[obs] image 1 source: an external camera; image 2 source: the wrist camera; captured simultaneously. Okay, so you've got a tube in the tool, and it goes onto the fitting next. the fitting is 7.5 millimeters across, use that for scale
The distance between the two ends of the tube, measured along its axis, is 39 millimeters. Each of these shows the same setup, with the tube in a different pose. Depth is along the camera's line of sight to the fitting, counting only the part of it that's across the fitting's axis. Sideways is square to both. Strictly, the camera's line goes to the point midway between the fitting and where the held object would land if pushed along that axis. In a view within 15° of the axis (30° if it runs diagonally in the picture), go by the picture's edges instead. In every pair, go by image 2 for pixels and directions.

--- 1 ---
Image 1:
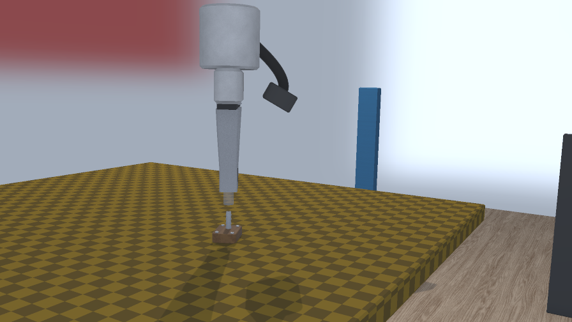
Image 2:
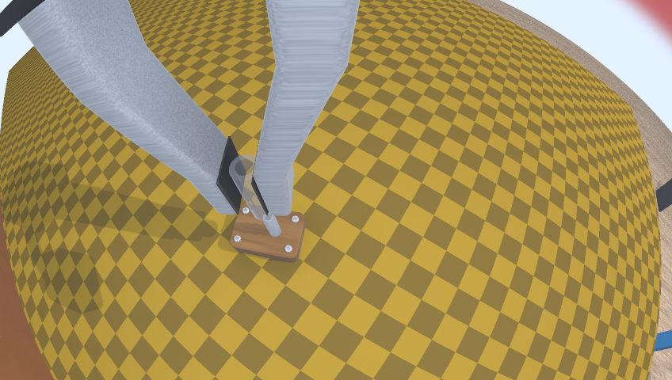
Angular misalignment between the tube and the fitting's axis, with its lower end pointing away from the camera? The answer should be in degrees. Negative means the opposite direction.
0

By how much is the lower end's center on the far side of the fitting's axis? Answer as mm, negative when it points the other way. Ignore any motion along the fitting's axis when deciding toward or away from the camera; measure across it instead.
0.0
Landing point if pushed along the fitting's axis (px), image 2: (268, 217)
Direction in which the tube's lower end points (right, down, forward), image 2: [-0.01, 0.49, 0.87]

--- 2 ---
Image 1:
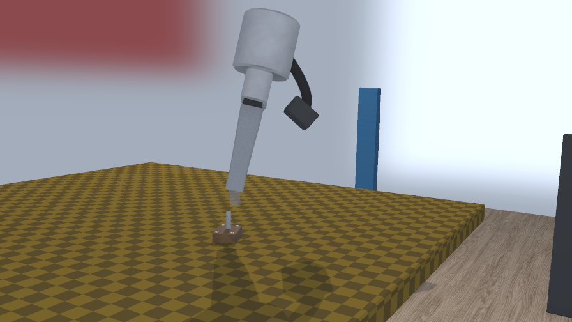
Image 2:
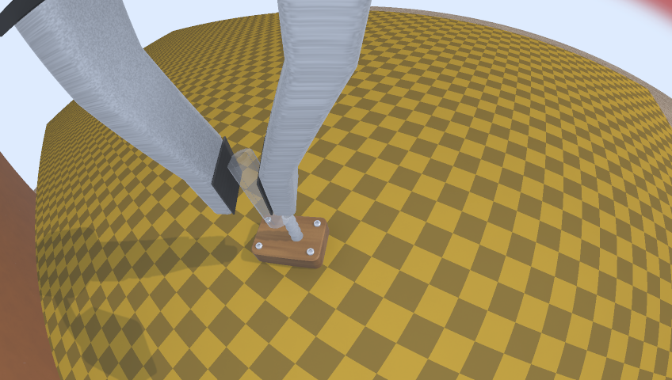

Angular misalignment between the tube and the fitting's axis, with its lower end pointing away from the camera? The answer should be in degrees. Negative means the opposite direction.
-9

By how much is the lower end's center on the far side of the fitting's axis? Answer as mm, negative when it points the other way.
-7.9
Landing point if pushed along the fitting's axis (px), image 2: (284, 229)
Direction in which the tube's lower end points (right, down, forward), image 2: [0.30, 0.70, 0.65]

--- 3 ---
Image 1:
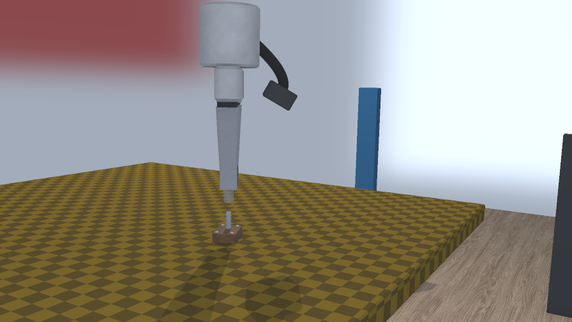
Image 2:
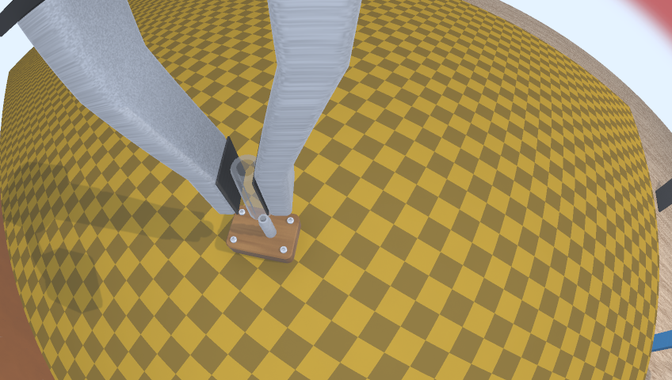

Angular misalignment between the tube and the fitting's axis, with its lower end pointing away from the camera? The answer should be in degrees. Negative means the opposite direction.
3
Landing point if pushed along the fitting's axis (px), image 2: (265, 218)
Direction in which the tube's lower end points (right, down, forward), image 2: [-0.08, 0.48, 0.87]

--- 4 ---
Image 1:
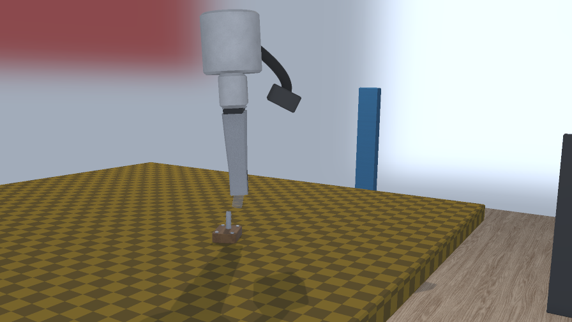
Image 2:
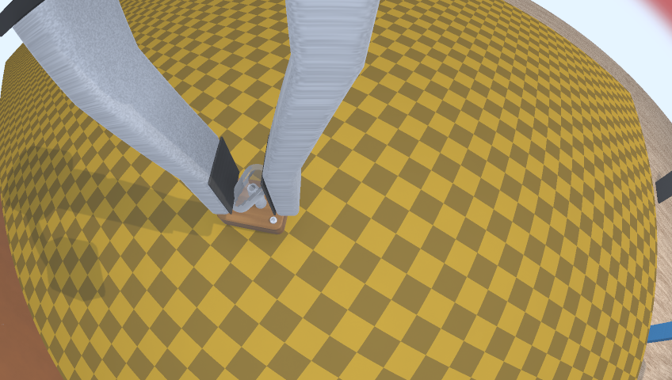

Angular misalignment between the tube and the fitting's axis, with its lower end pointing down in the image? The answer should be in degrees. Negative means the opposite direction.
-8

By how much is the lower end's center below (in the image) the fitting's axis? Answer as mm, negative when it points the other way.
10.8
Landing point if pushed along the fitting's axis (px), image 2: (243, 205)
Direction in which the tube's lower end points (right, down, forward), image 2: [-0.48, 0.25, 0.84]
